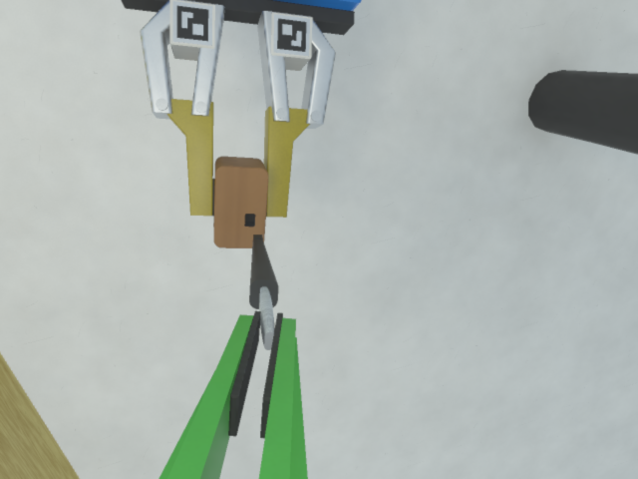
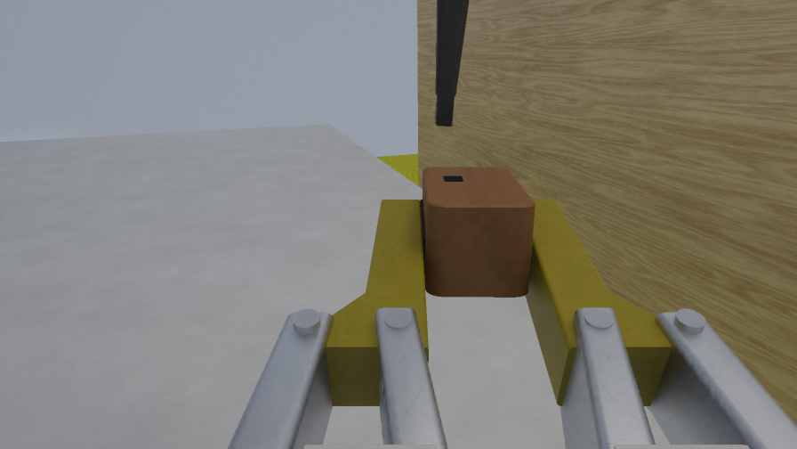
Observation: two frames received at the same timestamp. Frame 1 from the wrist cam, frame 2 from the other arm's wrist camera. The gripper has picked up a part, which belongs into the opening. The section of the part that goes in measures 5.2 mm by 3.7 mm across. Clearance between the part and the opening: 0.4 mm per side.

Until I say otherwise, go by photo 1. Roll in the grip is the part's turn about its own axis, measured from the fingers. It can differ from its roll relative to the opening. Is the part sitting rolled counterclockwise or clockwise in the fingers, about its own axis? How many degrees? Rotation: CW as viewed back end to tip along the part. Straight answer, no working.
0°

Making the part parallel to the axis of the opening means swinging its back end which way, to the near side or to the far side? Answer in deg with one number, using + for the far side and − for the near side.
+1

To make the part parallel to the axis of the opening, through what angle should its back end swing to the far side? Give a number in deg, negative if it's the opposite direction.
+1

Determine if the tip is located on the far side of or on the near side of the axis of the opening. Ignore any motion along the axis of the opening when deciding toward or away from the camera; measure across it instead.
Far side

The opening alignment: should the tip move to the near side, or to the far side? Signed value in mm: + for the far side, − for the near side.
-4.7

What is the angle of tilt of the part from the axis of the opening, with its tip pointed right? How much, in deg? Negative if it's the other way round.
+3

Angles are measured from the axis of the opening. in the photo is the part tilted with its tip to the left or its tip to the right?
right
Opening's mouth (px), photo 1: [249, 220]
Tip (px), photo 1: [257, 240]
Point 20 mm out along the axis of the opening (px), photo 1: [254, 238]
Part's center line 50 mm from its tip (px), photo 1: [265, 303]
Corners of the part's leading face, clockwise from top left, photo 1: [253, 234], [262, 234], [261, 246], [252, 245]
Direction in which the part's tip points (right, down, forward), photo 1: [-0.17, -0.37, 0.92]
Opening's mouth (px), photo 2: [453, 178]
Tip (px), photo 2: [443, 124]
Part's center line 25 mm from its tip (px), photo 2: [452, 9]
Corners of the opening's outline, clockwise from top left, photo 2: [442, 175], [461, 175], [464, 181], [444, 181]
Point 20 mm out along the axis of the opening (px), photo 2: [456, 89]
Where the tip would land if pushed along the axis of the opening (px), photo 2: [442, 174]
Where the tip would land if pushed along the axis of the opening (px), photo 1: [254, 229]

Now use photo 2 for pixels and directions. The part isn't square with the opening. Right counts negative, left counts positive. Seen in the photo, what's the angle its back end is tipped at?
-3°
